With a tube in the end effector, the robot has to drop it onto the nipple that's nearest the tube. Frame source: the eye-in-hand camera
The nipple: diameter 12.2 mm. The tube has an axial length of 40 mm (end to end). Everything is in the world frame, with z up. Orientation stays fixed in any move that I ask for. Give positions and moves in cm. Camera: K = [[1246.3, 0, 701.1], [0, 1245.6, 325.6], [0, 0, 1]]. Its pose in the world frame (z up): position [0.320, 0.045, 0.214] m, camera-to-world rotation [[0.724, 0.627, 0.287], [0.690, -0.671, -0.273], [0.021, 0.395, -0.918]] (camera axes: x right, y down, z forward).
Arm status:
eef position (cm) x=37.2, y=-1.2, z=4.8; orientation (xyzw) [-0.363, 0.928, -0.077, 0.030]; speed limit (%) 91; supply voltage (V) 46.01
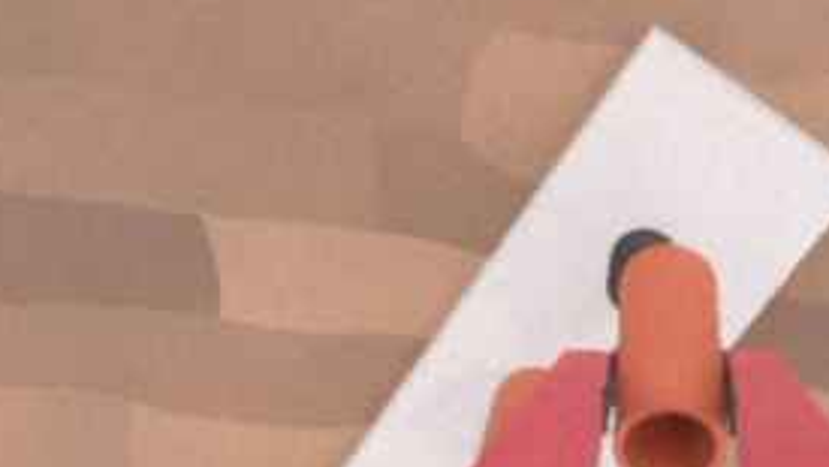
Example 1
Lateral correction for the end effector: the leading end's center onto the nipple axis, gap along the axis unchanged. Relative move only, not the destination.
x=-0.1, y=-0.5, z=0.0

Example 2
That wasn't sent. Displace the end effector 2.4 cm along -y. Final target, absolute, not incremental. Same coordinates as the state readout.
x=37.2, y=-3.6, z=4.8
